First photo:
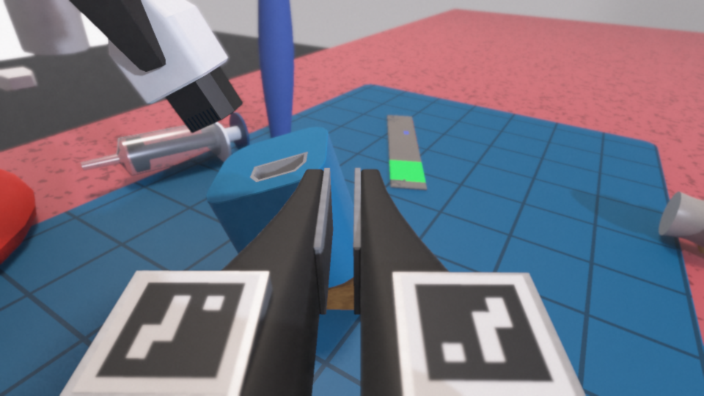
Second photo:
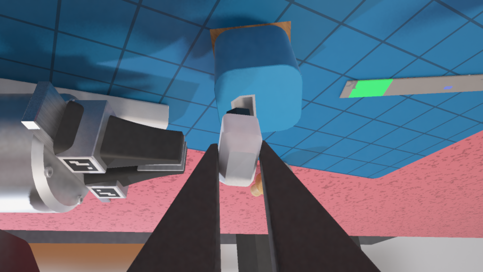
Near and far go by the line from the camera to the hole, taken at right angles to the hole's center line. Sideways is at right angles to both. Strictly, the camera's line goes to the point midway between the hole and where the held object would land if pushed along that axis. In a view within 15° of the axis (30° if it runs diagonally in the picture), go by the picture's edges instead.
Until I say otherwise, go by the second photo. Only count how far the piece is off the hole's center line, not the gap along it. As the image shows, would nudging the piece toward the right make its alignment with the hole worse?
No
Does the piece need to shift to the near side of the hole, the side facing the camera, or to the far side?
far
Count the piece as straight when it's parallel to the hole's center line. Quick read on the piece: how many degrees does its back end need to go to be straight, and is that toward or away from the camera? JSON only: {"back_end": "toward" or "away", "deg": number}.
{"back_end": "away", "deg": 9}
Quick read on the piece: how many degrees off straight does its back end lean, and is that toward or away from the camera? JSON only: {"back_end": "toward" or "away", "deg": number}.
{"back_end": "toward", "deg": 9}
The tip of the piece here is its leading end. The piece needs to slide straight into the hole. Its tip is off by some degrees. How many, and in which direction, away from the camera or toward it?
9 degrees, away from the camera.
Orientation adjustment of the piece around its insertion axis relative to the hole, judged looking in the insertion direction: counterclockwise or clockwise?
counterclockwise
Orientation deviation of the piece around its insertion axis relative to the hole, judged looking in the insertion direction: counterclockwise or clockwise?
clockwise
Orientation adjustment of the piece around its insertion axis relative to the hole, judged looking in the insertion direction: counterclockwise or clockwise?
counterclockwise
